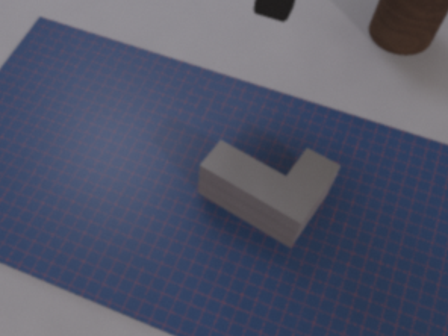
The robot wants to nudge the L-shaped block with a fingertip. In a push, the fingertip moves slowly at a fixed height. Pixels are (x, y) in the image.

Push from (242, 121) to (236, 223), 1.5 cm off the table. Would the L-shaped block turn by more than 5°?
Yes.
